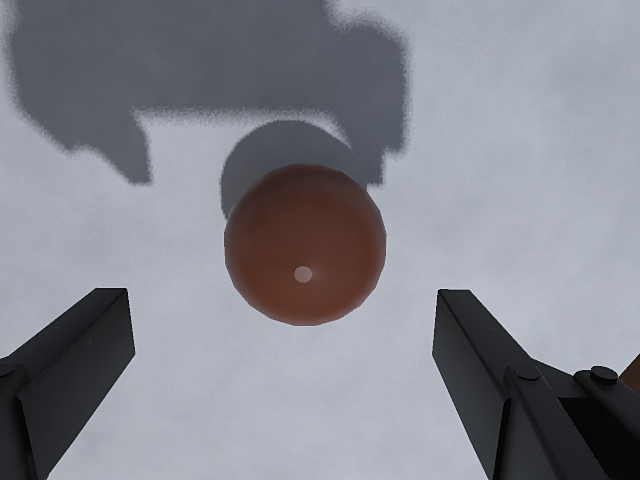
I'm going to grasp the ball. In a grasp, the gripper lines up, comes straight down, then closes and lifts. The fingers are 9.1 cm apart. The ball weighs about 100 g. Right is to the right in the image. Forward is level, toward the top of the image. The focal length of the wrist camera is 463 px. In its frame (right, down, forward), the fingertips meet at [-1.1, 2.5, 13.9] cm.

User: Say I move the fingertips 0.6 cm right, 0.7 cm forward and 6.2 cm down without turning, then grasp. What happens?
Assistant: It's held firmly, and lifts cleanly.
